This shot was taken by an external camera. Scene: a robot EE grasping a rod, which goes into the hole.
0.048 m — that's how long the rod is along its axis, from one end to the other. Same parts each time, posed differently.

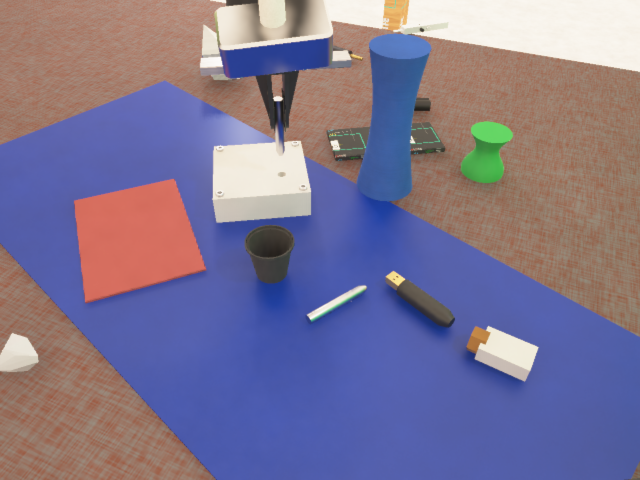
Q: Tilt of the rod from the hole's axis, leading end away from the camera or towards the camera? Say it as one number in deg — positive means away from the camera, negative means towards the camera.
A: 0
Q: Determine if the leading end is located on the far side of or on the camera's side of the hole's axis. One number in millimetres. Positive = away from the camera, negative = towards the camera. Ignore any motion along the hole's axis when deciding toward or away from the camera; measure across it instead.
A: 0.0
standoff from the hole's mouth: 18.6 mm

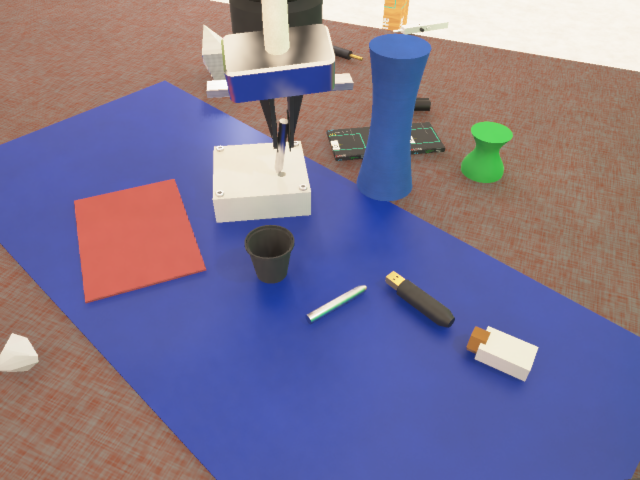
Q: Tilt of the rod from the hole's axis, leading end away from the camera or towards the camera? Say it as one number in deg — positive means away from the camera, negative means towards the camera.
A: 4
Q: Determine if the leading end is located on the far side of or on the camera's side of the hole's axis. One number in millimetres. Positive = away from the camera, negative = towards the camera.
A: -0.2
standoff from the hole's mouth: 2.7 mm

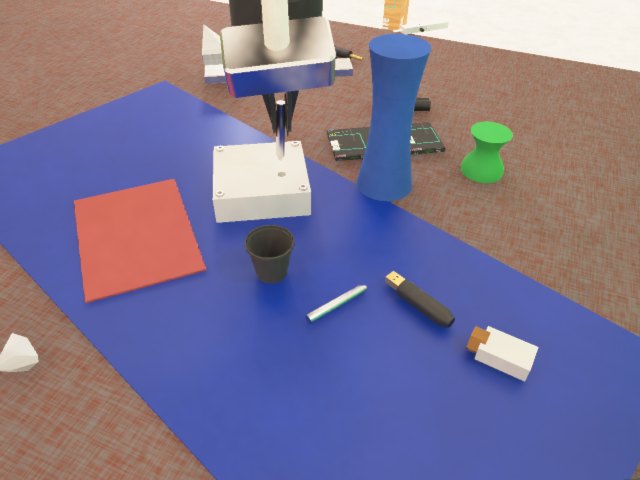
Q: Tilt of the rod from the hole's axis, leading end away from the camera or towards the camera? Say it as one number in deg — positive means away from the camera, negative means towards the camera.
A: -4
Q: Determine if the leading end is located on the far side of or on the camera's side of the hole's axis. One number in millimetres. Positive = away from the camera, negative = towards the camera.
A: 3.5
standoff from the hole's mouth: 12.2 mm
